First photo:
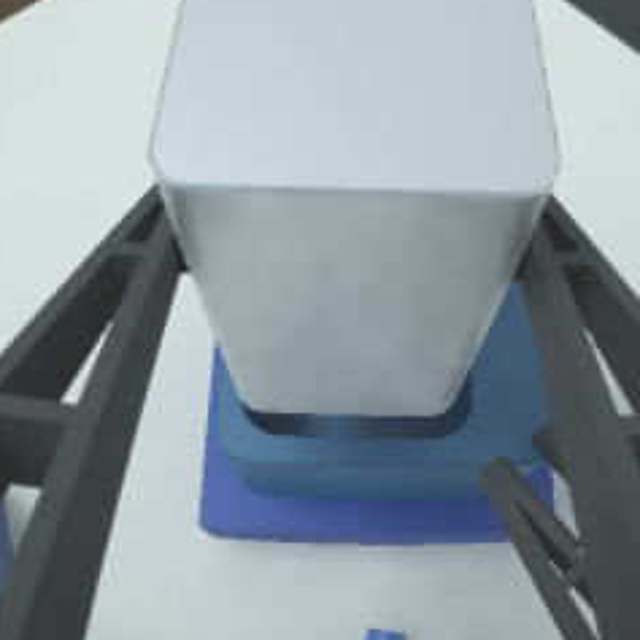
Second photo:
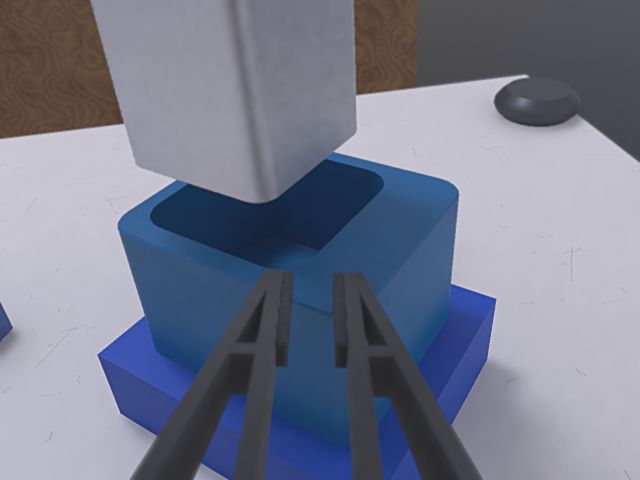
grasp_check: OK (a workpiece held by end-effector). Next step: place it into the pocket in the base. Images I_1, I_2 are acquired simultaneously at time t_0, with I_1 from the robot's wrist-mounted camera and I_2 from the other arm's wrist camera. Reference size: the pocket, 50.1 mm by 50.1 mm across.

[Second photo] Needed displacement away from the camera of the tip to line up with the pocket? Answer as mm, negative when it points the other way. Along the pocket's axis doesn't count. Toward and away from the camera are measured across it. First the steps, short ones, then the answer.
The second photo: tip at (248, 146), pocket at (269, 197)
The first photo: tip at (348, 314), pocket at (358, 330)
Let g be the gap along the axis, d the offset away from the second photo's camera, and s the offset to the right in the second photo
s ≈ -3.6 mm
In the second photo it looks 13.3 mm out along the axis: 0.85 g + 0.52 d + 0.01 s = 13.3
In the first photo it looks -2.1 mm across the axis (right is positive): -0.69 d + 0.72 s = -2.1
Solving: g = 16.1 mm, d = -0.7 mm
Answer: 0.7
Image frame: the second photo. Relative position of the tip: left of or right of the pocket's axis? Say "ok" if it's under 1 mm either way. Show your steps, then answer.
Tip at (248, 146), pocket at (269, 197)
Gap along the axis ≈ 16.0 mm
Pushed straight in, it lands at (256, 199)
Its miss has a component of 13.4 px left
Scale that way ≈ 3.73 px/mm
Offset = 13.4 / 3.73 = 3.6 mm
Answer: Left
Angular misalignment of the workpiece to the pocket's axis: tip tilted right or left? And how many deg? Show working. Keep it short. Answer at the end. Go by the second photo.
Tip at (248, 146)
30 mm back along its center line: (231, 25)
If it were straight, that would be at (231, 25)
The difference has a component of 0.7 px left
At about 4.51 px/mm, that's 0.7 / 4.51 = 0.2 mm
Its top leans asin(0.2 / 30) = 0° that way
Answer: 0°
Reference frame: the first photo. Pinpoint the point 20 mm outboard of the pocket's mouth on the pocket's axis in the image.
(360, 294)
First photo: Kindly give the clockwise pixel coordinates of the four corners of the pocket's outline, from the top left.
(255, 230), (463, 235), (474, 438), (237, 433)
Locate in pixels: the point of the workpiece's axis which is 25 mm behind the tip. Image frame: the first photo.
(350, 260)
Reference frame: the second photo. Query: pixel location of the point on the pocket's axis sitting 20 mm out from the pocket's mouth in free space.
(260, 129)
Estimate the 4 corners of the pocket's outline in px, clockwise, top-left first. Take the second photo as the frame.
(135, 218), (253, 140), (395, 176), (292, 278)
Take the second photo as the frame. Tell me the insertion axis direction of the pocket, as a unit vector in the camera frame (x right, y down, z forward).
[0.06, 0.81, 0.58]
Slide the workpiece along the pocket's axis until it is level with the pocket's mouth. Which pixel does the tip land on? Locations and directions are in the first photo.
(347, 342)
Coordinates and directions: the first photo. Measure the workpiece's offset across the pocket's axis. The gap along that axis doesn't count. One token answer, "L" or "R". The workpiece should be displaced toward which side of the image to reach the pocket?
R
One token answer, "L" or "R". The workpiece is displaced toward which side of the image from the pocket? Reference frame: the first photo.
L
